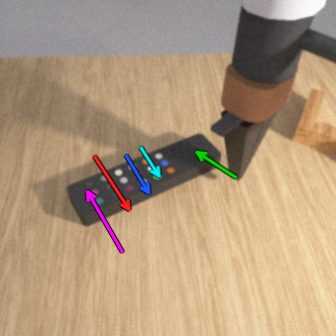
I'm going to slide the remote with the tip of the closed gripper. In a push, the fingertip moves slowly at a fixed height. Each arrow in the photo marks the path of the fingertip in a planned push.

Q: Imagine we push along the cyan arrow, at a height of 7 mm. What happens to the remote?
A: It slides, and turns clockwise by about 20° (seen from above).
